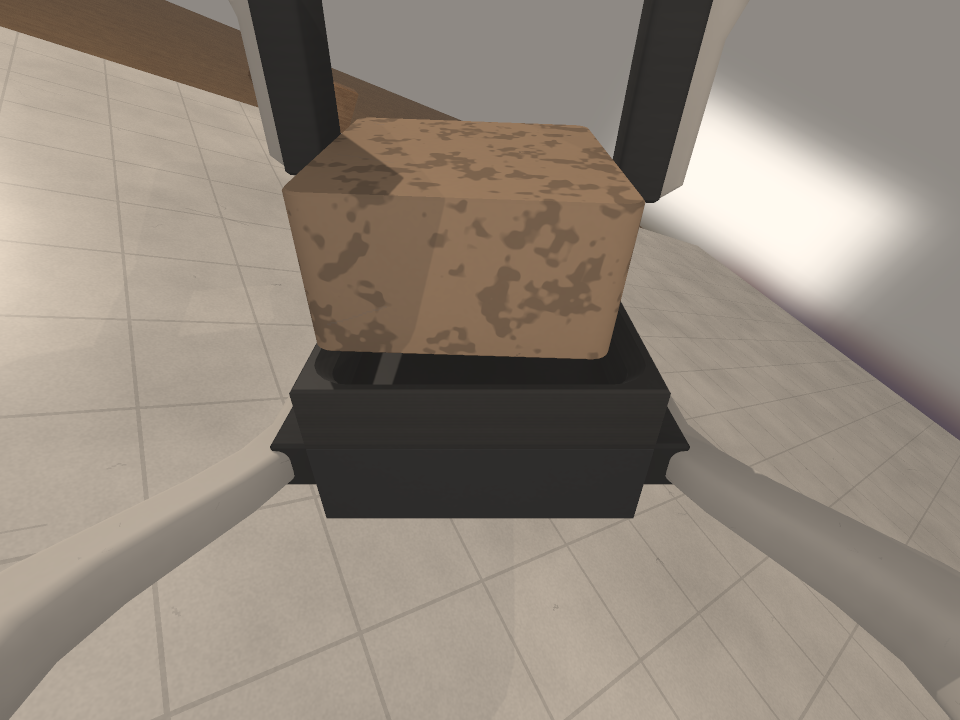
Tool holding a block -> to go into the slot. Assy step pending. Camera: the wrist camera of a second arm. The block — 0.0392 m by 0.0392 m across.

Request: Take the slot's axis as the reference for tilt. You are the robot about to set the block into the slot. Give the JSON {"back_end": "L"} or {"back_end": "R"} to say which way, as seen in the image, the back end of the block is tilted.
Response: {"back_end": "R"}
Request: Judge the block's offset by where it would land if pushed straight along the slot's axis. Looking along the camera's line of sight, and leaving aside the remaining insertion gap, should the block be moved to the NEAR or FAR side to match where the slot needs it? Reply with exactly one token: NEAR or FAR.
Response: FAR
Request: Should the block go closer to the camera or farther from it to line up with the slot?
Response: Farther
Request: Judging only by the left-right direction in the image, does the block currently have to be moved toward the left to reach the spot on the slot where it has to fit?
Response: No
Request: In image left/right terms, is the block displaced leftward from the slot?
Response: Yes
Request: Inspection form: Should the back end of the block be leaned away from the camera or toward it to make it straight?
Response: The back end should be leaned 3° away from the camera.
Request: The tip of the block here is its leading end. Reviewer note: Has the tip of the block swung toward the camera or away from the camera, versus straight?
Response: The tip has swung 3° away from the camera.
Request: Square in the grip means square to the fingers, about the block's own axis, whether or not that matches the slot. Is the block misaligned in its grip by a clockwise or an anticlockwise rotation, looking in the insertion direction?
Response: Anticlockwise
